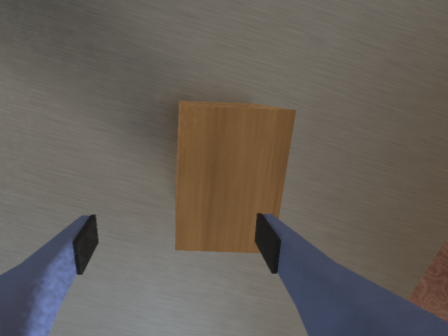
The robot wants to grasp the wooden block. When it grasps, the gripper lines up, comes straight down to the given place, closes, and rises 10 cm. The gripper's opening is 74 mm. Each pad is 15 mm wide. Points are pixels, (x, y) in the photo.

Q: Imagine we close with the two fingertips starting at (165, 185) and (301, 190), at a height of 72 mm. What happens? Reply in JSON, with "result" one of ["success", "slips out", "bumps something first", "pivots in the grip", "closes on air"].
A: {"result": "closes on air"}
